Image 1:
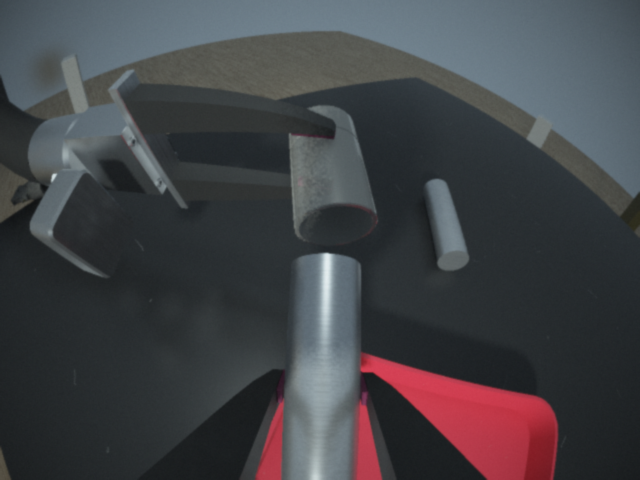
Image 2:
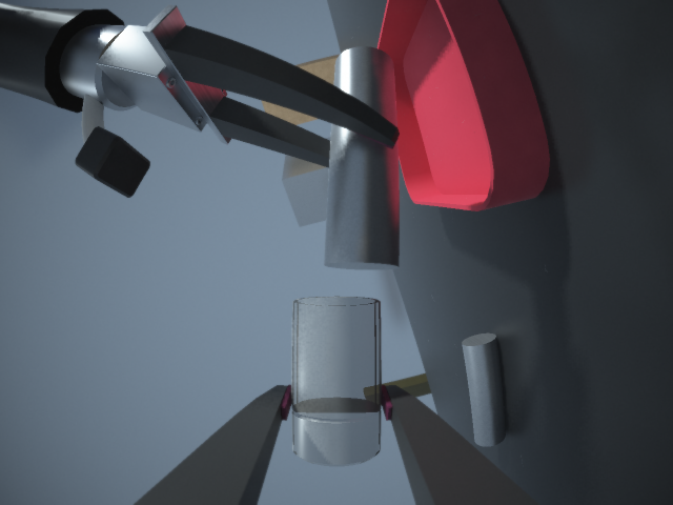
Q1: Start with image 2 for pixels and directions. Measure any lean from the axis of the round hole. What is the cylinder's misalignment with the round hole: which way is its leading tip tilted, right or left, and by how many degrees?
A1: Left, 3 degrees
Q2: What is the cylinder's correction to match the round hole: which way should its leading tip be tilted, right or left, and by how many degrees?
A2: Right, 3 degrees
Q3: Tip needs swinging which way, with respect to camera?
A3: Toward the camera.
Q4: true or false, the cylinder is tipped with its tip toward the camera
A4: false
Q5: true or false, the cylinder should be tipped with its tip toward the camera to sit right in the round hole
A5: true
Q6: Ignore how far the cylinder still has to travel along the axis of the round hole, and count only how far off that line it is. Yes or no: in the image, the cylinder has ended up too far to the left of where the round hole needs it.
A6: No
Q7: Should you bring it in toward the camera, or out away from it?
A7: Out away from it
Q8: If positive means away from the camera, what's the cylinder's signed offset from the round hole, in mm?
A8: -4.9 mm
